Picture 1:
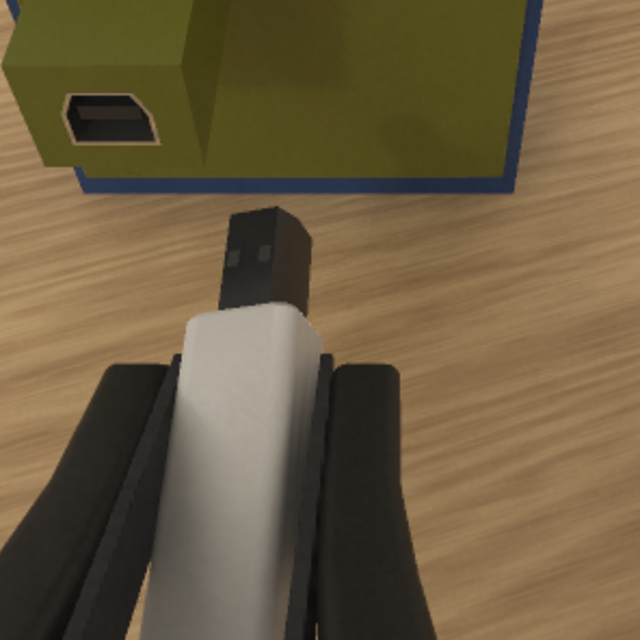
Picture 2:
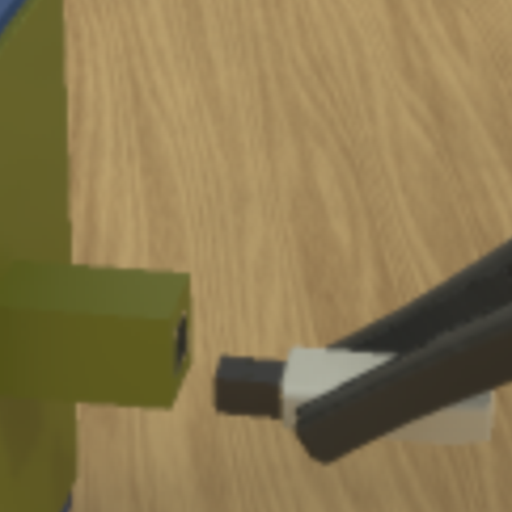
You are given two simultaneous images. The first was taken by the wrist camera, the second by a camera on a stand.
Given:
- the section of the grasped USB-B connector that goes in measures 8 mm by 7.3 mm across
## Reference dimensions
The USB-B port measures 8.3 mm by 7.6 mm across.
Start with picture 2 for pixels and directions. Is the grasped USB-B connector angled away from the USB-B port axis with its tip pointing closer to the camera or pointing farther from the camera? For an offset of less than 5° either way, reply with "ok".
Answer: ok
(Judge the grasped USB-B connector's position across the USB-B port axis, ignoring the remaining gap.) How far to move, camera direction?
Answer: 20.4 mm toward the camera.
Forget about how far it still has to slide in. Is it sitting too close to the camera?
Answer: No
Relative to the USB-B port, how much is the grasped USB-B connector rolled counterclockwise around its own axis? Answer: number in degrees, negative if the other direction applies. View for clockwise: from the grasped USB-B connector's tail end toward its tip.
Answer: +16.9
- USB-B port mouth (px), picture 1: (108, 119)
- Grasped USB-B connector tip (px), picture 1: (267, 225)
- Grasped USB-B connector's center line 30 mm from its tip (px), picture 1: (237, 519)
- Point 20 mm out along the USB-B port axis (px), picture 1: (62, 300)
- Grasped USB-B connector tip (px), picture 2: (218, 381)
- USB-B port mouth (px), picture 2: (181, 340)
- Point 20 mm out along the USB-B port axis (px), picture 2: (300, 350)
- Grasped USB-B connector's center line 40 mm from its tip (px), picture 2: (449, 402)
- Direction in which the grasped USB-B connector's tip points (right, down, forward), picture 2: [-0.98, -0.06, 0.17]
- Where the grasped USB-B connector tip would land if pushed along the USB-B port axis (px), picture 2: (201, 380)
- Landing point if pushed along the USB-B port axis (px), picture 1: (269, 202)
